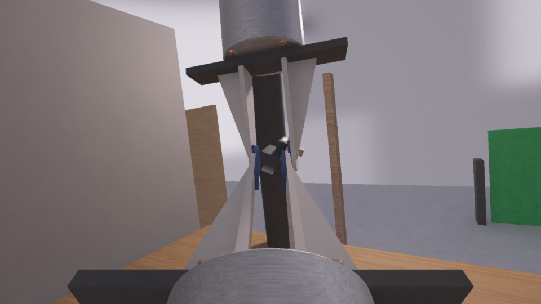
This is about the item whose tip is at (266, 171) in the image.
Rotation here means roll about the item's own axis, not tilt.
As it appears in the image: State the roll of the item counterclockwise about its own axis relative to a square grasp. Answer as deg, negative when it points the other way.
-27
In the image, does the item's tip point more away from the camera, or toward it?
Toward
